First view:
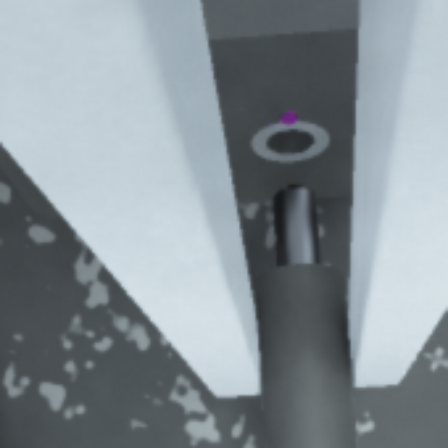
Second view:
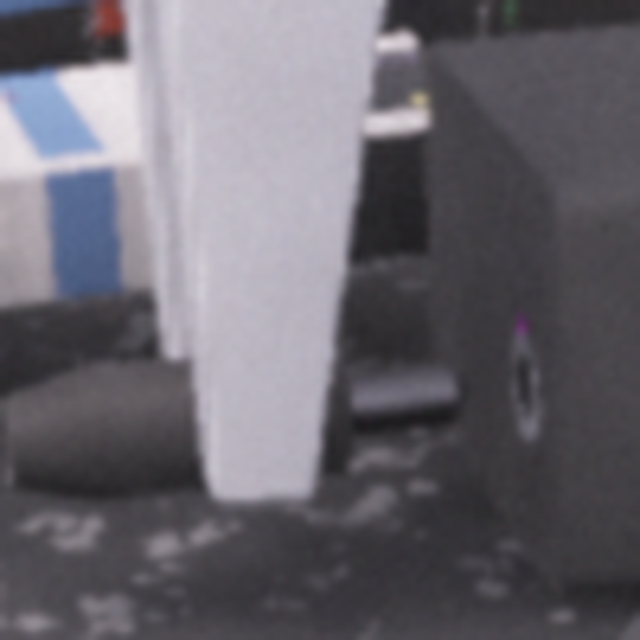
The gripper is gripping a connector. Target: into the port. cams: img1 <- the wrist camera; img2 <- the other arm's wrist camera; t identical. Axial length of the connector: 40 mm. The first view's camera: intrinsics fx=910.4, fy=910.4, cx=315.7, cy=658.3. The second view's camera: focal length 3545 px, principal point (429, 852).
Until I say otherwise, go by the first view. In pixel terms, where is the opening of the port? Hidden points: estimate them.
(290, 142)
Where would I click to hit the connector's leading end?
(293, 191)
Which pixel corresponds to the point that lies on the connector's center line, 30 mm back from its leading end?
(310, 433)
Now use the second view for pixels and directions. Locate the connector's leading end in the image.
(459, 393)
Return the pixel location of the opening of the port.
(525, 387)
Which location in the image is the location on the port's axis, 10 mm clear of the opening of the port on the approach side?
(416, 399)
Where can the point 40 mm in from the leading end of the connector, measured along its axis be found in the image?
(9, 444)
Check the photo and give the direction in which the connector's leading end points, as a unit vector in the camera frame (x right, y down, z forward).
[0.97, -0.14, 0.19]
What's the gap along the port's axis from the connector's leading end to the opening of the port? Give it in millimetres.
6.1 mm
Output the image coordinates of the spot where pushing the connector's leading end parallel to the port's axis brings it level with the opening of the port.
(525, 385)
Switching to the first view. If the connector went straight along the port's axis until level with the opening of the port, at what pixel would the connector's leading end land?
(290, 141)
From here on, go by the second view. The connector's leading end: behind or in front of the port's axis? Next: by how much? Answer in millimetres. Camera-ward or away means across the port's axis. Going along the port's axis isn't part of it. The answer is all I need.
0.0 mm
